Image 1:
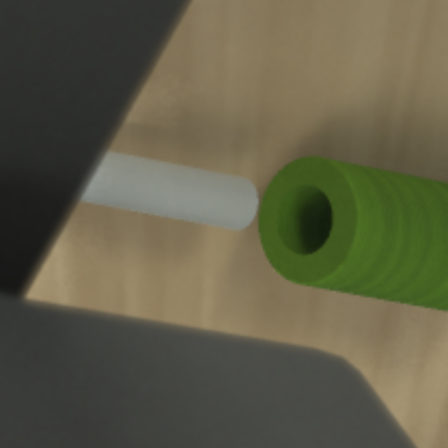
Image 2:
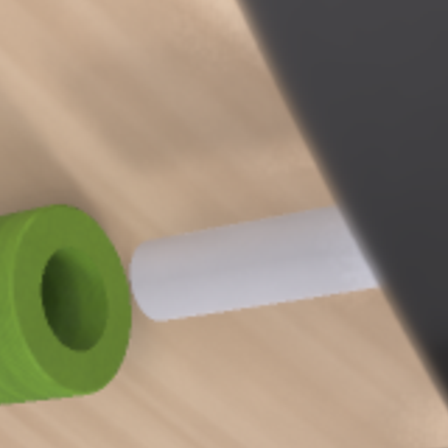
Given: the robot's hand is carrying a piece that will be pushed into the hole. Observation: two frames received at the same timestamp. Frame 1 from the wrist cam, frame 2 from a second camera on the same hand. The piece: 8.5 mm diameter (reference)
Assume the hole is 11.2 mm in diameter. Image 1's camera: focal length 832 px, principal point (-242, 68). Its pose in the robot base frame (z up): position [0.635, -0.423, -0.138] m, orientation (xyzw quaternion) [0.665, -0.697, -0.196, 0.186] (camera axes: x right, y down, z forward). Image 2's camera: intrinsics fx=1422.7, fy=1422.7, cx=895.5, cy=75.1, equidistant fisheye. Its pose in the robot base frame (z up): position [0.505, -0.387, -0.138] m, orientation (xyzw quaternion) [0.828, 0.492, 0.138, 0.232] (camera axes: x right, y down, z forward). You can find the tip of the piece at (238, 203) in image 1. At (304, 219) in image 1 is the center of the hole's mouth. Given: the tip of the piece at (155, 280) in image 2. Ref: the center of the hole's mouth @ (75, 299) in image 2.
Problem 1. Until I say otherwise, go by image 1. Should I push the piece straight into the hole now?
Yes. It's lined up and straight, so push it straight in.
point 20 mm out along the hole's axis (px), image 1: (189, 197)
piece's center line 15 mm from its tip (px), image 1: (151, 186)
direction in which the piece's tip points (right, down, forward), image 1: [0.97, 0.19, 0.12]
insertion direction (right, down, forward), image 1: [0.97, 0.19, 0.12]
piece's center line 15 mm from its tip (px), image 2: (270, 260)
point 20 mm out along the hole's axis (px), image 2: (219, 275)
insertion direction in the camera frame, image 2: [-0.98, 0.19, 0.11]
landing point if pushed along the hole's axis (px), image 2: (78, 293)
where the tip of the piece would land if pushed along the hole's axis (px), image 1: (300, 215)
